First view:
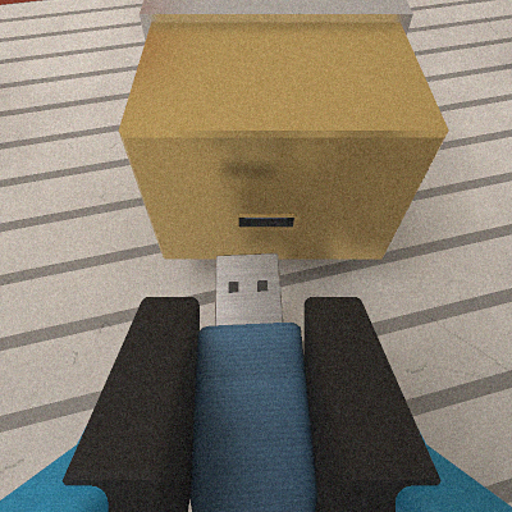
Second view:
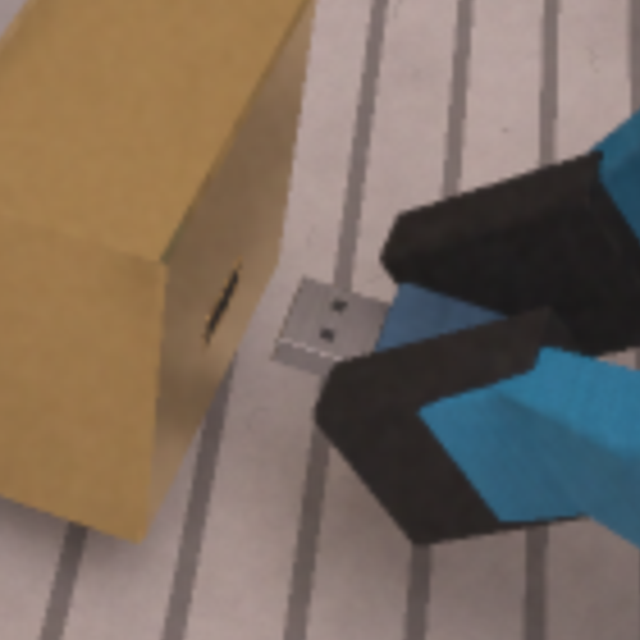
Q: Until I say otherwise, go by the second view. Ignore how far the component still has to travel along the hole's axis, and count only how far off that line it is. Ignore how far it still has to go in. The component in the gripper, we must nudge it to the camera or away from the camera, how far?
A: Away from the camera, 7.0 mm.

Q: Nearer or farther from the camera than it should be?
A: nearer

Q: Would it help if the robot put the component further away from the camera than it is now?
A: Yes

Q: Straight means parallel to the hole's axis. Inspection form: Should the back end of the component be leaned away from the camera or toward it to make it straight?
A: The back end should be leaned 5° toward the camera.

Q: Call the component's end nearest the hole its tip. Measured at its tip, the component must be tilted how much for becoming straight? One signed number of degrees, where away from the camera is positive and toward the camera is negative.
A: +5°

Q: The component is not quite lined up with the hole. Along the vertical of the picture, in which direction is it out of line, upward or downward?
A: Upward

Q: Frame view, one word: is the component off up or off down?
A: up

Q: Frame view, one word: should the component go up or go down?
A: down
